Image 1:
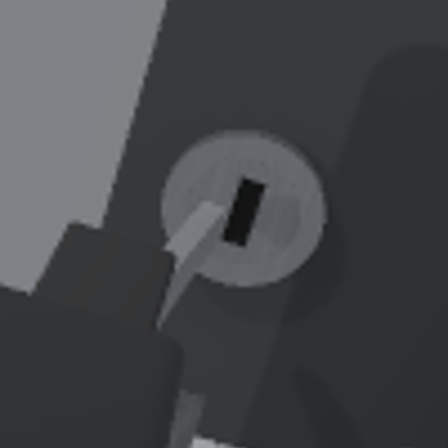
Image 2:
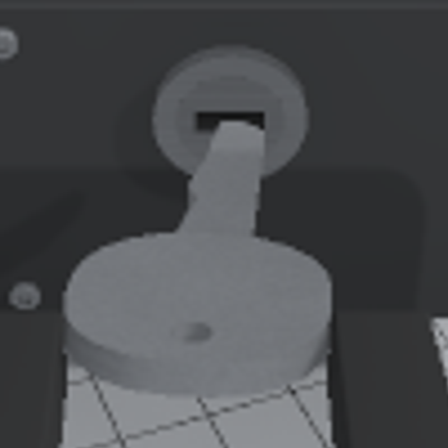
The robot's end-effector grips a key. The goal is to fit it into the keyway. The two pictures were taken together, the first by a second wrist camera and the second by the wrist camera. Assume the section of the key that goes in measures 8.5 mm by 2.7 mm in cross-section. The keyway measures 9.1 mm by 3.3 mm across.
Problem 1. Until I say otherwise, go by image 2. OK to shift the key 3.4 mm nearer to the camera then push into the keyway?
Not yet. That move goes the wrong way. Swing the key's back end 4.7 deg to the right and 13.1 deg further from the camera, pivoting on its tip. Shift the key 3.4 mm further from the camera. Then push it straight in.
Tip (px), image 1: (213, 225)
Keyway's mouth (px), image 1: (243, 212)
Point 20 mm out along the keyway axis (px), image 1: (232, 279)
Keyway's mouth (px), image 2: (230, 122)
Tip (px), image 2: (231, 130)
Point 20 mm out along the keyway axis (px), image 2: (233, 215)
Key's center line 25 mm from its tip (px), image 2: (216, 214)
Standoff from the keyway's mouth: 6.8 mm
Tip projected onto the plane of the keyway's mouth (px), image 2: (230, 101)
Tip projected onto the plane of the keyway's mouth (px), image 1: (217, 204)
